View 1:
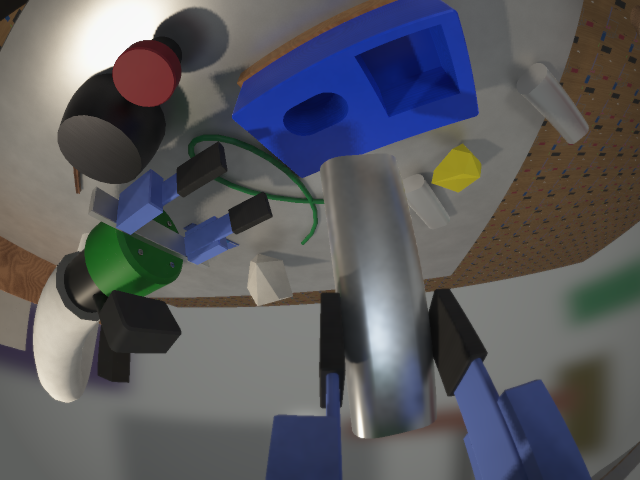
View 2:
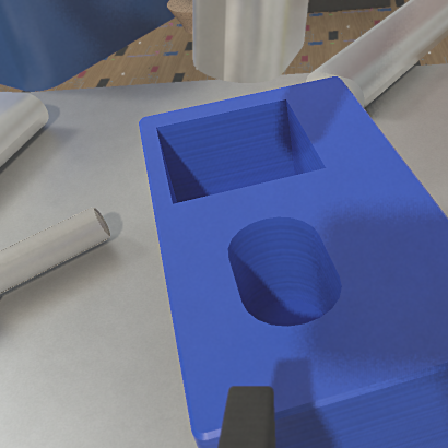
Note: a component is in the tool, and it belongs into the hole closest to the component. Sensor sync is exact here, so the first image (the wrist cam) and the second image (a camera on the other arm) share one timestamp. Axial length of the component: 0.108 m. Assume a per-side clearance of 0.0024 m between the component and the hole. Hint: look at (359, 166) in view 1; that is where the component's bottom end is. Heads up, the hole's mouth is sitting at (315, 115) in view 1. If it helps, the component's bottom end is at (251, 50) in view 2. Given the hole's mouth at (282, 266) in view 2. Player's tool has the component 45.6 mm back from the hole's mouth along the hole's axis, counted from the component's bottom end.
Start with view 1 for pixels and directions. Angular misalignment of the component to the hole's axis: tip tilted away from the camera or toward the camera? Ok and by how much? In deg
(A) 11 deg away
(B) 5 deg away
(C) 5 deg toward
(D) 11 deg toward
D
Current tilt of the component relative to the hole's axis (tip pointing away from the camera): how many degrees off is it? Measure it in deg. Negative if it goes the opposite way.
-11
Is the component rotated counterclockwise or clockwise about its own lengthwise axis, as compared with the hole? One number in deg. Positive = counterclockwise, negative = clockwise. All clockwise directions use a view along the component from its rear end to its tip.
-31
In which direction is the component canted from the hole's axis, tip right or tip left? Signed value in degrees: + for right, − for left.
-4
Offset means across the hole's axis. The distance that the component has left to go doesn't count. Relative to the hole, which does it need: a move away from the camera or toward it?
away
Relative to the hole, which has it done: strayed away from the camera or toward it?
toward
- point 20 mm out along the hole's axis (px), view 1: (315, 138)
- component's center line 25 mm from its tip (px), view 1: (369, 220)
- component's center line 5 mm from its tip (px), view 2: (252, 26)
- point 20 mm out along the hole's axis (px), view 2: (272, 200)
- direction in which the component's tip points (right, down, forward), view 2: [-0.11, 0.76, 0.64]
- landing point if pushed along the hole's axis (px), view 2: (275, 215)
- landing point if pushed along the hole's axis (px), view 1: (349, 104)
